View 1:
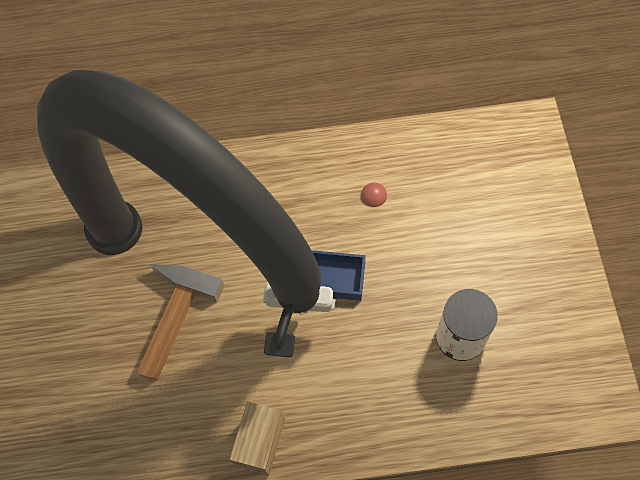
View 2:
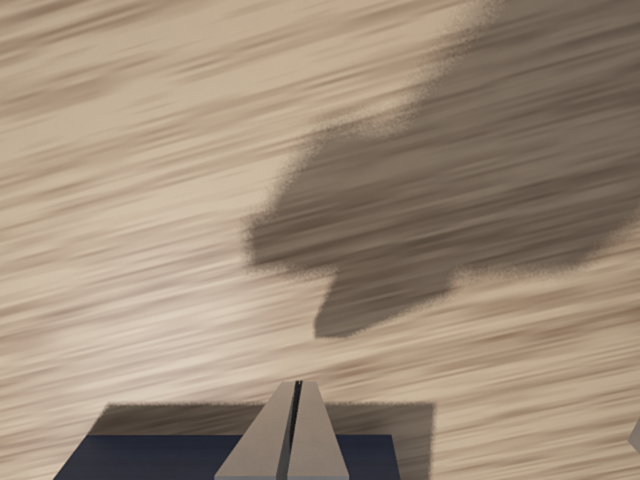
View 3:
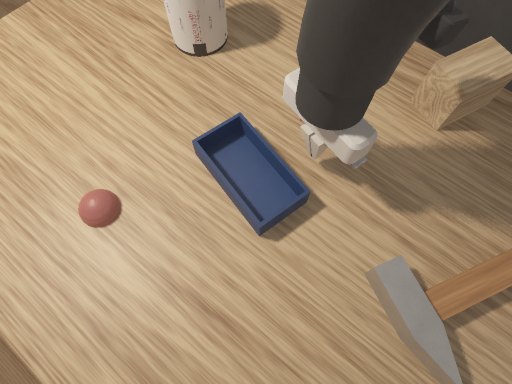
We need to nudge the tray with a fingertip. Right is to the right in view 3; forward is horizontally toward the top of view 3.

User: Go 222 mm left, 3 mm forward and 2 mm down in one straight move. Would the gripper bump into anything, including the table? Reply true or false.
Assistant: true
